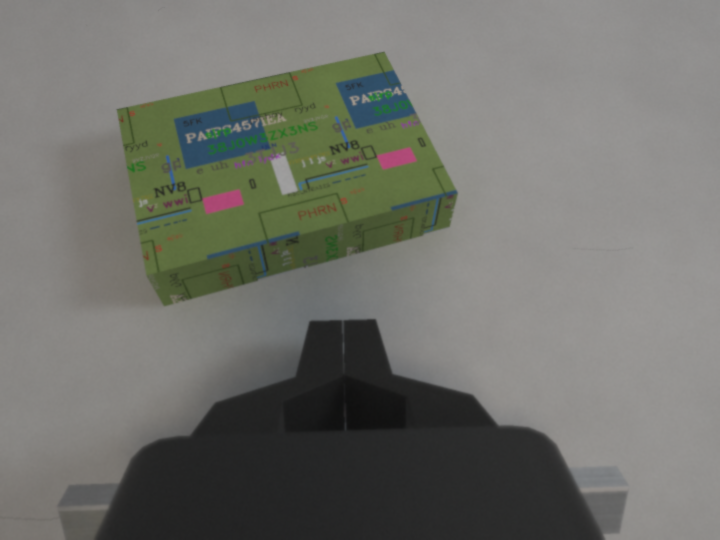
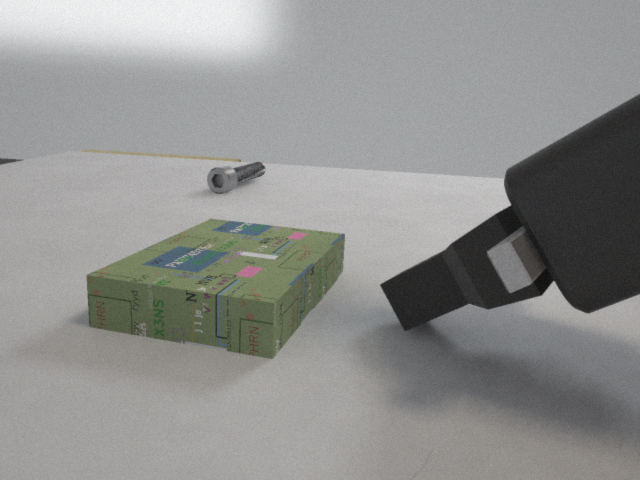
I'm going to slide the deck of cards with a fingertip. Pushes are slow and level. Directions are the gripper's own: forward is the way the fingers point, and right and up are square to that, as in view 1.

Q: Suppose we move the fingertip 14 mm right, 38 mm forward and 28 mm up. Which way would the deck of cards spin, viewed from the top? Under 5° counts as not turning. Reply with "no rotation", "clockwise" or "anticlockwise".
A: anticlockwise
